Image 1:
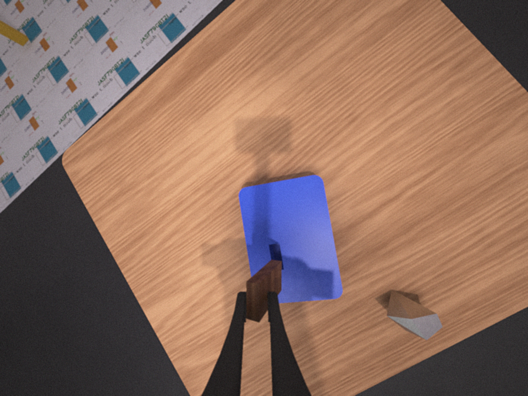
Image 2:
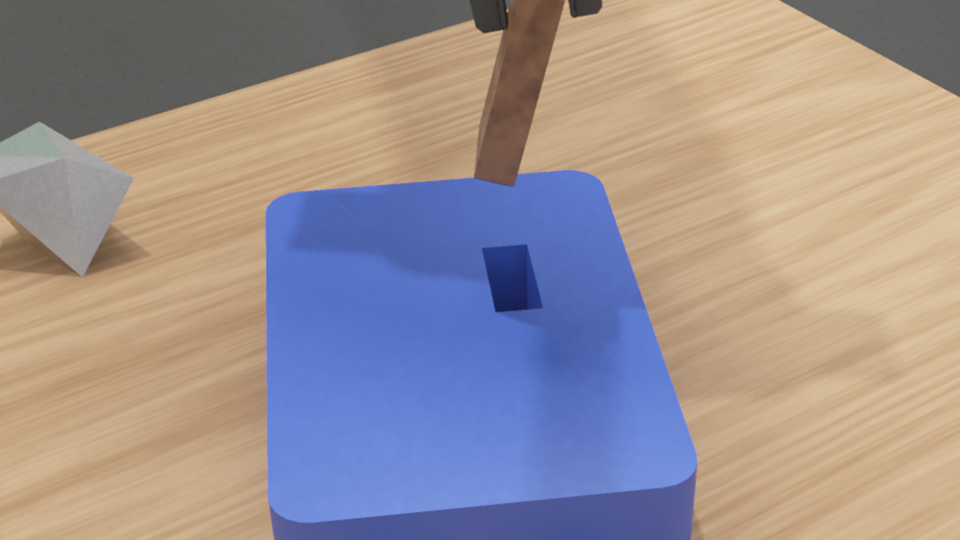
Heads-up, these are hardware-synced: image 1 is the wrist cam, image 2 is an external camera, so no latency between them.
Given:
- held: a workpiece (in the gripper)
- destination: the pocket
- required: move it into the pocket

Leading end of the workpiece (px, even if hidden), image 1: (276, 274)
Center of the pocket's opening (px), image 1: (276, 257)
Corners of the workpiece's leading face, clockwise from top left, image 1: (272, 260), (281, 261), (281, 288), (272, 286)
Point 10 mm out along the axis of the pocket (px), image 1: (274, 260)
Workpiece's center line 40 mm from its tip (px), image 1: (252, 301)
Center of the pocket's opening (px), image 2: (511, 277)
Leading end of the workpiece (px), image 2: (495, 157)
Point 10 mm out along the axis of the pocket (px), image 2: (511, 237)
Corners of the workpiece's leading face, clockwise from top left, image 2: (481, 129), (513, 136), (510, 186), (476, 179)
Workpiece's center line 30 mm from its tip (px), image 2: (530, 23)
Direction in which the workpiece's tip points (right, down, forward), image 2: [-0.22, 0.80, 0.55]
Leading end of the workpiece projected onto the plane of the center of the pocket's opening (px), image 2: (497, 262)
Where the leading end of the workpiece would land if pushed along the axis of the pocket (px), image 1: (279, 263)
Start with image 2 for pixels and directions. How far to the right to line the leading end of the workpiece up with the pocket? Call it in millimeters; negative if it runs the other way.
3
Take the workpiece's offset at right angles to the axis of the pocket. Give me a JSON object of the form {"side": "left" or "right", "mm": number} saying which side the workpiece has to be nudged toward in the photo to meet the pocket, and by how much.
{"side": "right", "mm": 3}
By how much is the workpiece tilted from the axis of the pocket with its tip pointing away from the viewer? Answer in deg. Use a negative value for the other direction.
-1.1
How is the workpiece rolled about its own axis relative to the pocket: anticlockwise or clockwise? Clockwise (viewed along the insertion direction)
Clockwise
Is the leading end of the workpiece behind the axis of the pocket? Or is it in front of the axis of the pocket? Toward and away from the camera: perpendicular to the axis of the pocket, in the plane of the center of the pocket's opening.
Behind
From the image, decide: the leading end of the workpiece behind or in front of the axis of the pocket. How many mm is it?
Behind, 5 mm
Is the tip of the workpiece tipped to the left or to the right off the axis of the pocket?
Left
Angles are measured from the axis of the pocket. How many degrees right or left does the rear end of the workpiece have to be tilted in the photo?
13.6° left.
